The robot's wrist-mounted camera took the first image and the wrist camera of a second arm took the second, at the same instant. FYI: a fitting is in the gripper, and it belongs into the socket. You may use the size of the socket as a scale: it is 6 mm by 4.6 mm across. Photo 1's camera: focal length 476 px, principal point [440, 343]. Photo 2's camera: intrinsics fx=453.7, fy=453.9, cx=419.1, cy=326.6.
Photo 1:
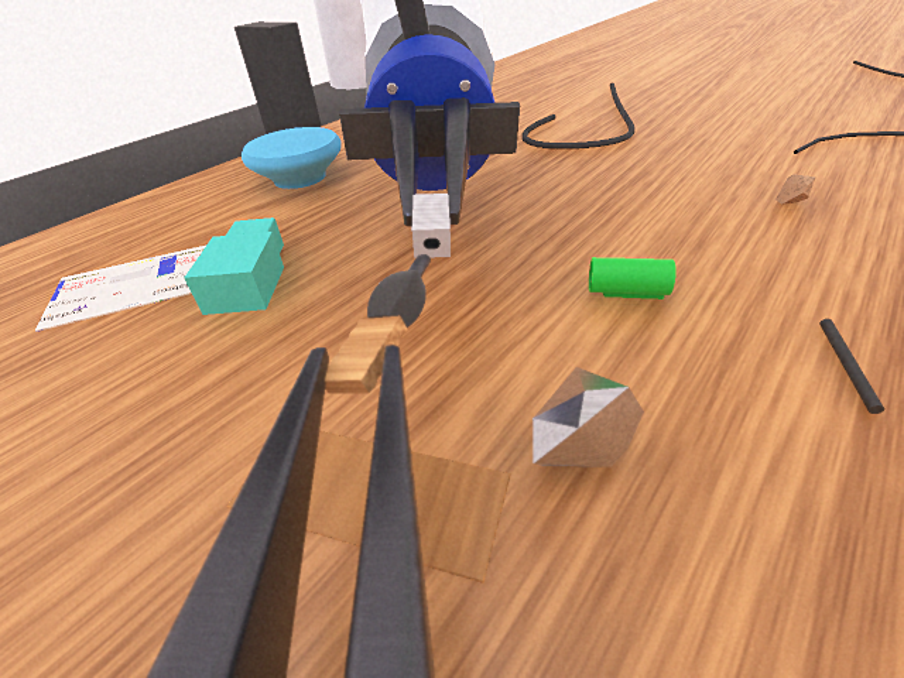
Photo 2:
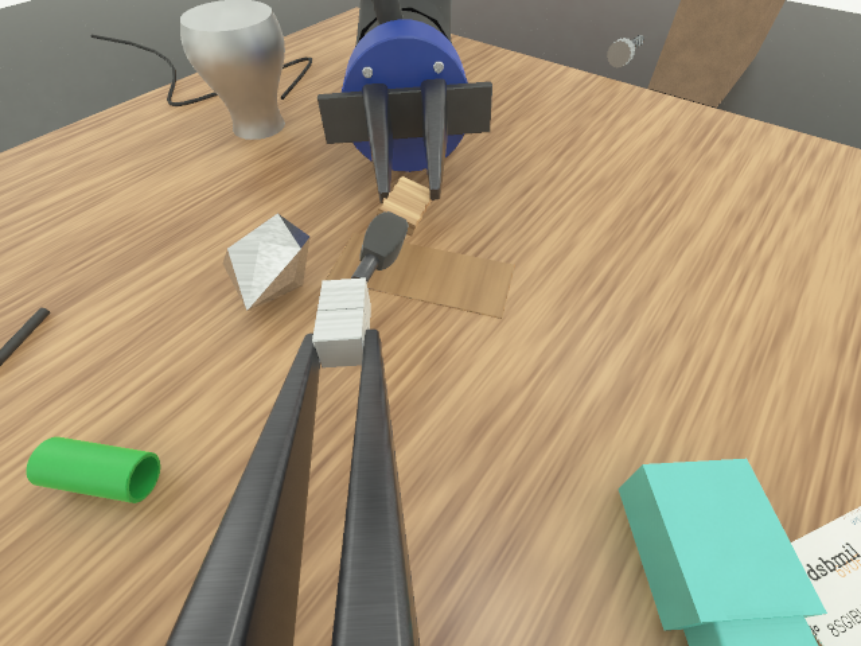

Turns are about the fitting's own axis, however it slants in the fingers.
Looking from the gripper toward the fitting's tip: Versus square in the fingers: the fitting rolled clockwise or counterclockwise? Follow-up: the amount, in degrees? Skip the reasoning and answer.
21 degrees counterclockwise

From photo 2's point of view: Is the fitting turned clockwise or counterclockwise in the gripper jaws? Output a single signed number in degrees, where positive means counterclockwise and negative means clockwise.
-21

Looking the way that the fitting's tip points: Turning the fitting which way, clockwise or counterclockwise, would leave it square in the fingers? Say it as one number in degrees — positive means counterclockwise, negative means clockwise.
-21
